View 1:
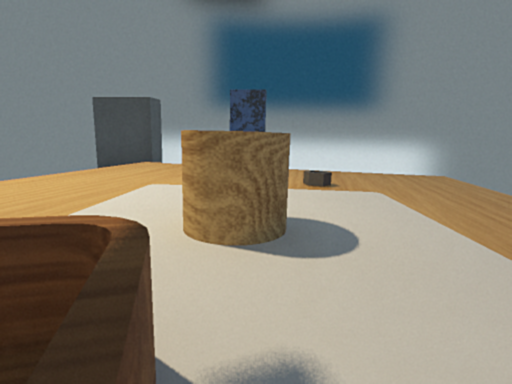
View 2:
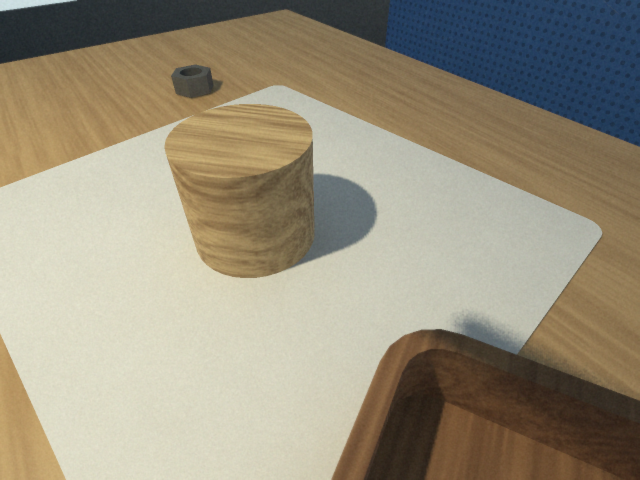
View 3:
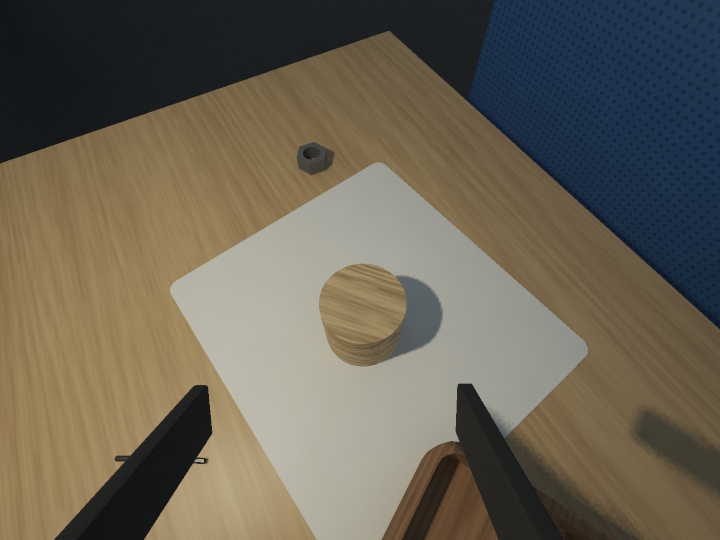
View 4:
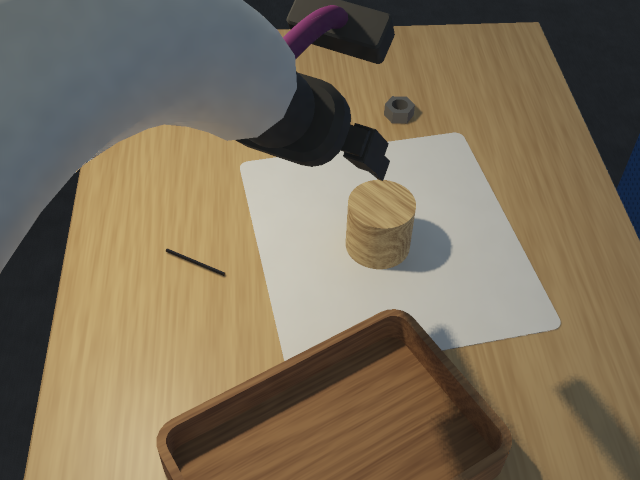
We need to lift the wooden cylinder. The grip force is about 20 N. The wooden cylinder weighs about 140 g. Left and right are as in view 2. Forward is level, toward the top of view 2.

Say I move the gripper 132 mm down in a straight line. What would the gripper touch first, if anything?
Nothing
